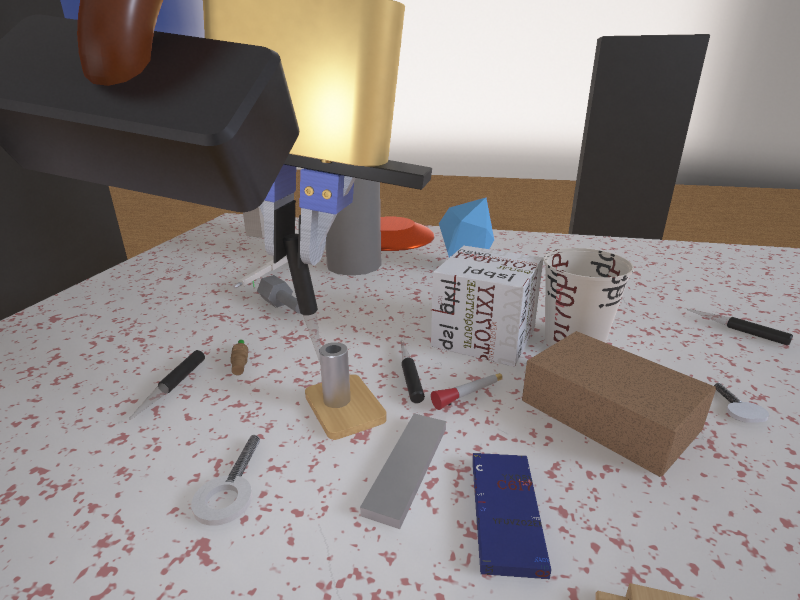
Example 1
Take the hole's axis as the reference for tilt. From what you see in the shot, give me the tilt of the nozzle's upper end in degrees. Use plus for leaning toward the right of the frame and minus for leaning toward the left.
-7.0°
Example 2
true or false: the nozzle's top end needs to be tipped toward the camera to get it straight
true
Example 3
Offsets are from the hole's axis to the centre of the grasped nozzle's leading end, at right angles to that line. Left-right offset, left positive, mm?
7 mm
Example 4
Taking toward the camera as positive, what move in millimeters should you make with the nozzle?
-19 mm
